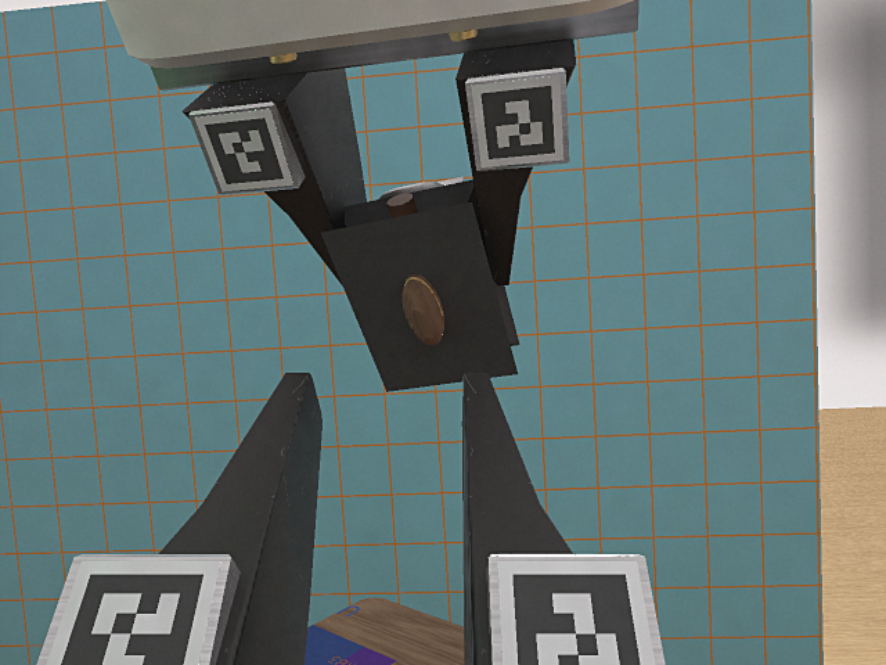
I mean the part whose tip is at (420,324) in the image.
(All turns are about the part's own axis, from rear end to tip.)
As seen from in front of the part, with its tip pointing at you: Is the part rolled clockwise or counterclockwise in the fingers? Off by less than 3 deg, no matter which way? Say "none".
Counterclockwise

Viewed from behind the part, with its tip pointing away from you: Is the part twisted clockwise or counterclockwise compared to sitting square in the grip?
Clockwise
